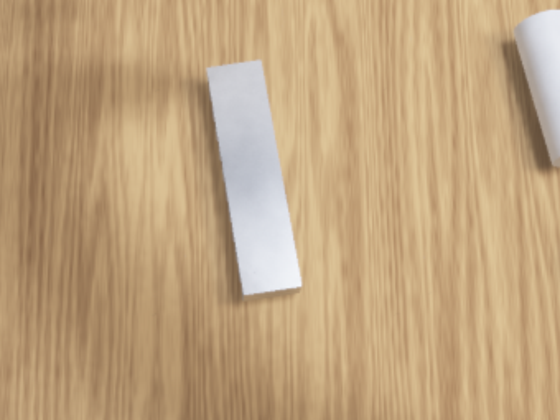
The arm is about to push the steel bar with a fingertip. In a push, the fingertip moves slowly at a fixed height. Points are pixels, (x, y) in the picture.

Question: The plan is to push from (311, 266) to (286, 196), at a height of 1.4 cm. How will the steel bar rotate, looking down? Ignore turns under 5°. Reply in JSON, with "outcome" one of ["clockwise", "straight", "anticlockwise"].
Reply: {"outcome": "straight"}
